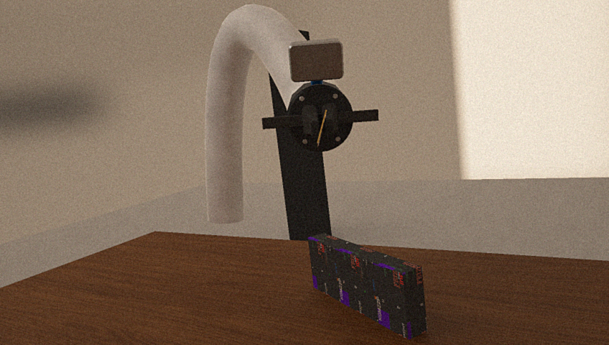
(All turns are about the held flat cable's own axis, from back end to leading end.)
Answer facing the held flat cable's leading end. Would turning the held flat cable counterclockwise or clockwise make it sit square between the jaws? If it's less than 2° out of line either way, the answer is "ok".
counterclockwise
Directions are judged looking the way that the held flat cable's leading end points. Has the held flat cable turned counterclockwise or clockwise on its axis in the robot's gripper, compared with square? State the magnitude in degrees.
counterclockwise, 19°
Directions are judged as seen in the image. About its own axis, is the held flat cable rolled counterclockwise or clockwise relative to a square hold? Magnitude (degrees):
clockwise, 19°
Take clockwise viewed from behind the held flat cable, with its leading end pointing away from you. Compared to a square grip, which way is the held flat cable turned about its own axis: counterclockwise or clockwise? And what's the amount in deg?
counterclockwise, 19°
